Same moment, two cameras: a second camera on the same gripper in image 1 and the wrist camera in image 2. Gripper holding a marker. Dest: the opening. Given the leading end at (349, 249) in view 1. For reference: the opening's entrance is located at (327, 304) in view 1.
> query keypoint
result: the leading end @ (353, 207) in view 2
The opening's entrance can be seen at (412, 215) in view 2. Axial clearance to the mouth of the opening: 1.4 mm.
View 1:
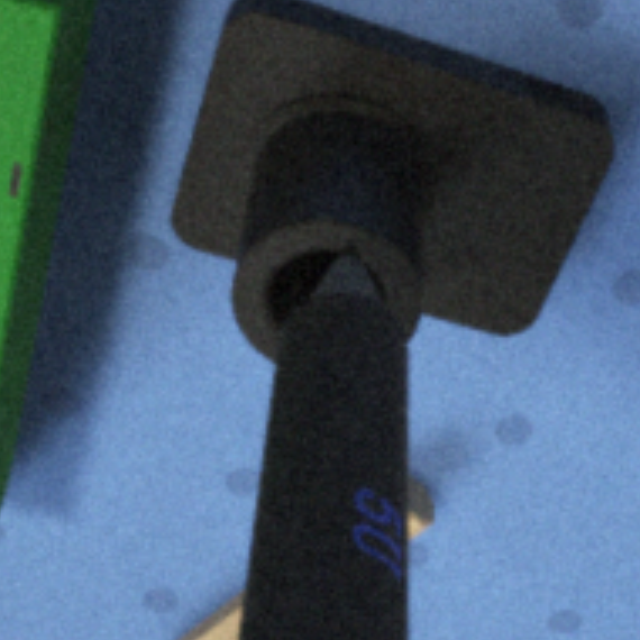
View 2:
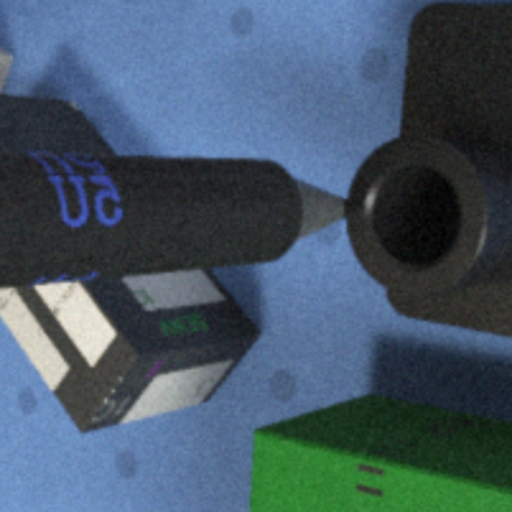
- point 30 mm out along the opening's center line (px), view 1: (314, 454)
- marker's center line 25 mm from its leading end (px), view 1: (342, 361)
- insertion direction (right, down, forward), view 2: [0.52, 0.01, 0.85]
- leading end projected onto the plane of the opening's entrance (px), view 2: (358, 207)
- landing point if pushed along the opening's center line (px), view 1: (350, 243)
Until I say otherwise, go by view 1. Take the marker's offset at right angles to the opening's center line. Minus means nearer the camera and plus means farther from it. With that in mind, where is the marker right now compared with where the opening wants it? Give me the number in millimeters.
-9.3 mm
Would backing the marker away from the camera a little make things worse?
No
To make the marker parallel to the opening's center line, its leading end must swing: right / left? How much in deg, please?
0°
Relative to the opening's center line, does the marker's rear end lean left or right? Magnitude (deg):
0°
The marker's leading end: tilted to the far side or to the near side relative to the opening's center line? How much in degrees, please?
far side, 3°
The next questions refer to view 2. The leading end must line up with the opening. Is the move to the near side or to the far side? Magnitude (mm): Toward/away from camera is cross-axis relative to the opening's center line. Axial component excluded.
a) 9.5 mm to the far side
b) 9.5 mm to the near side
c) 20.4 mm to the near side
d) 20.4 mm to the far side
b
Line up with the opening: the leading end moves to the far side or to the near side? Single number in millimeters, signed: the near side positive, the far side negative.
9.5
